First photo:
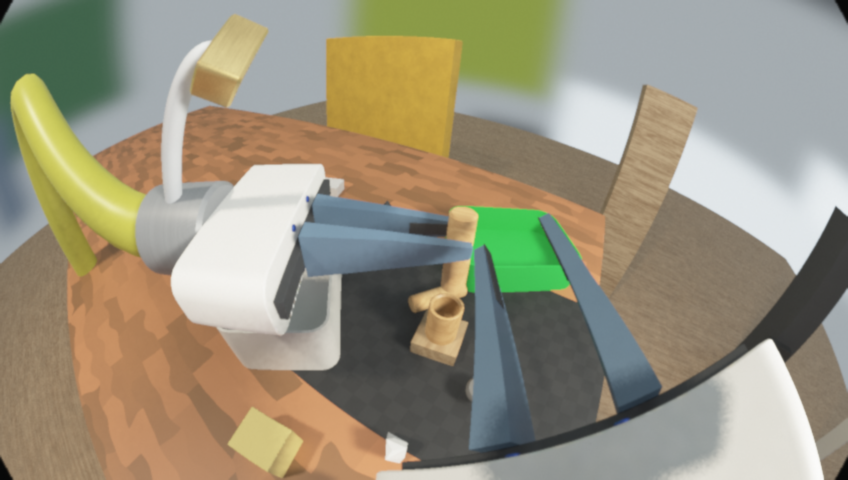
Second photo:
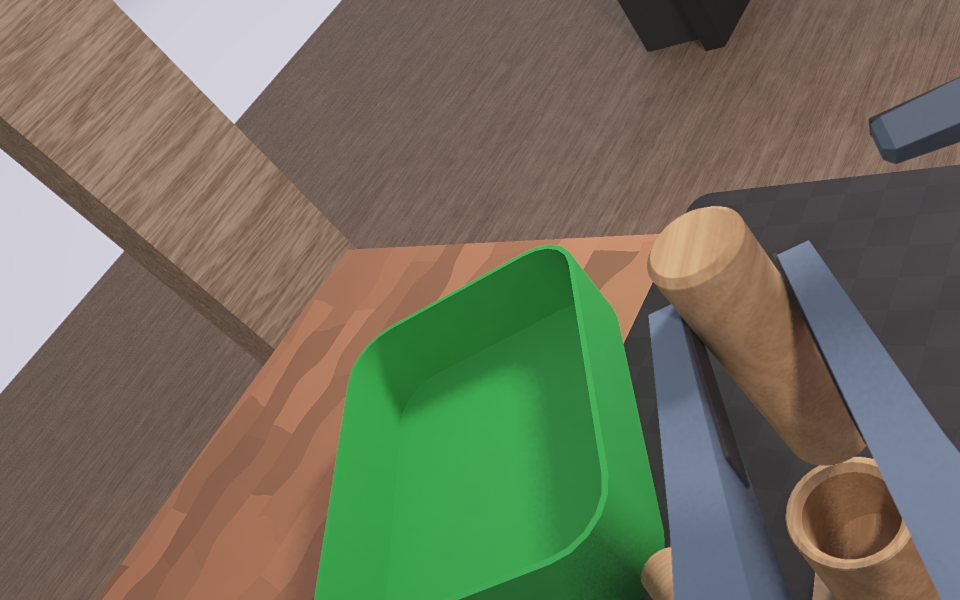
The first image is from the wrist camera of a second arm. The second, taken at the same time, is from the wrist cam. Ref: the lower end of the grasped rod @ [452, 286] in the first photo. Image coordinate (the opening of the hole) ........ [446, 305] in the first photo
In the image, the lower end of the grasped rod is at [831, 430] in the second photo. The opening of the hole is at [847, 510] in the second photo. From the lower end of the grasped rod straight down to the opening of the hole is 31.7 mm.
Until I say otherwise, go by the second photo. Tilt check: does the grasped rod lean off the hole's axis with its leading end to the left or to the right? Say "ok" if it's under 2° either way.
Right
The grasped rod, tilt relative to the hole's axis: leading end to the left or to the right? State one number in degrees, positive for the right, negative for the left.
3
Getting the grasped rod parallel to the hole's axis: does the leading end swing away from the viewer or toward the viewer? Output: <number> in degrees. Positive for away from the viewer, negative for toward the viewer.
-1
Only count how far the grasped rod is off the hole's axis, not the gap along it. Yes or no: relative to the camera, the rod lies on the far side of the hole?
No
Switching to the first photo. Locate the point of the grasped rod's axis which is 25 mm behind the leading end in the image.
[456, 261]
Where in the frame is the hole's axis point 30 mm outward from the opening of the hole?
[451, 281]
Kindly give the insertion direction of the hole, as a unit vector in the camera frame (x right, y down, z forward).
[-0.08, 0.79, 0.61]
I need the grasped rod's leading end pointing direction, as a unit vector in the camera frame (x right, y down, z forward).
[-0.05, 0.82, 0.57]
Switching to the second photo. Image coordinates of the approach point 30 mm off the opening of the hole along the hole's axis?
[804, 445]
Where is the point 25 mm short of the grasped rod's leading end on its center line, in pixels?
[785, 368]
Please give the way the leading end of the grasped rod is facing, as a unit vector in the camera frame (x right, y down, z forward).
[0.61, 0.59, 0.53]
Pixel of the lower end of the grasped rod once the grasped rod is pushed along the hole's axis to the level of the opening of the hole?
[876, 501]
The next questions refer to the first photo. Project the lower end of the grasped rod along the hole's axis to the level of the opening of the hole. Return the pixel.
[447, 311]
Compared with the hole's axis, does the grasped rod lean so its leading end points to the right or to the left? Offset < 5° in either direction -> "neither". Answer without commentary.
neither
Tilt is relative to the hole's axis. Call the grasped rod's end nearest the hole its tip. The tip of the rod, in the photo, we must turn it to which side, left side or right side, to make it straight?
left
